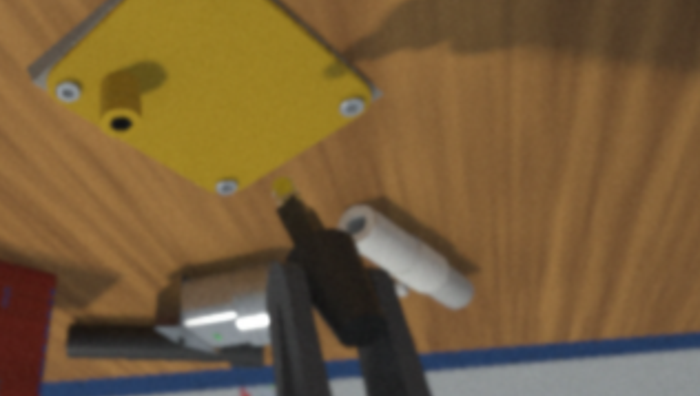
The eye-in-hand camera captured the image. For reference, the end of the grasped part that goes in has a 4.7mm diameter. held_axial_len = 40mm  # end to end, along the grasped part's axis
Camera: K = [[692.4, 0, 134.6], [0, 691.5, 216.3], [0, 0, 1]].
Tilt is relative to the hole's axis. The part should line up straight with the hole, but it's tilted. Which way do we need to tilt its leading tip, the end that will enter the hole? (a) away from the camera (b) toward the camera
b
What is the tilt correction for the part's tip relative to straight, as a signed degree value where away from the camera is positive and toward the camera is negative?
-13.5°
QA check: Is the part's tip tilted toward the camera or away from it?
The tip is tilted 13.5° away from the camera.
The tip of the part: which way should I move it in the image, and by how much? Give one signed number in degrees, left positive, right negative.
-9.8°
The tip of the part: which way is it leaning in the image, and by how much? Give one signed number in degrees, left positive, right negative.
9.8°
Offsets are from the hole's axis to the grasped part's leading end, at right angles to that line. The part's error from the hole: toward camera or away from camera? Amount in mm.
Away from camera, 8.1 mm.
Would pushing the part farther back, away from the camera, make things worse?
Yes
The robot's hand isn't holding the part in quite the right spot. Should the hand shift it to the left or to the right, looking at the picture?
It should shift it to the left.
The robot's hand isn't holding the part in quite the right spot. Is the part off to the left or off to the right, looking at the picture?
It's off to the right.
